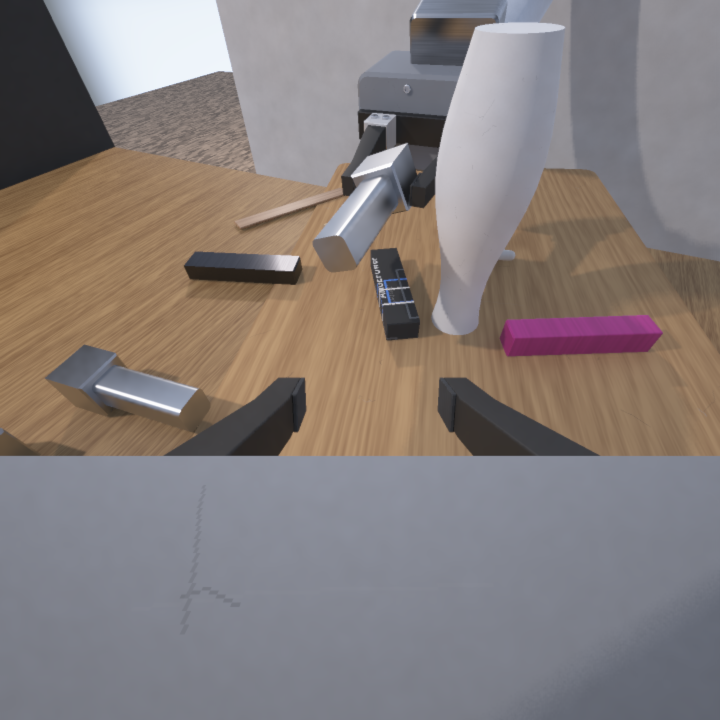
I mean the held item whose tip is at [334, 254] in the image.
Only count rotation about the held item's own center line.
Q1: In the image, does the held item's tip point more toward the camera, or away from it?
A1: toward
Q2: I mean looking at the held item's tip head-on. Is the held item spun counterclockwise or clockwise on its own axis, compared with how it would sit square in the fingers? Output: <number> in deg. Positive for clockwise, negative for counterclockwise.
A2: -22
